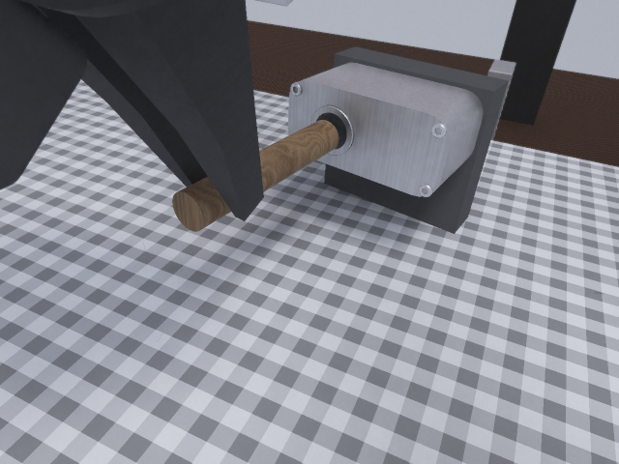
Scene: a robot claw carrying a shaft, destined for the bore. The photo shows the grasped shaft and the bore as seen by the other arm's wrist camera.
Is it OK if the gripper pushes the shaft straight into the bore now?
Yes. It's lined up and straight, so push it straight in.
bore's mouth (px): (330, 131)
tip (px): (325, 135)
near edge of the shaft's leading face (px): (336, 129)
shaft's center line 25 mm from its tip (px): (294, 152)
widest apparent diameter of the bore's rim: 38 px
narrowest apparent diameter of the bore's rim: 30 px
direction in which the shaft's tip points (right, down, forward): [0.58, -0.45, 0.68]
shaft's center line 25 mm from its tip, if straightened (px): (294, 152)
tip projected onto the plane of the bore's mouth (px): (332, 131)
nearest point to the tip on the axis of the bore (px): (323, 135)
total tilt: 0 deg
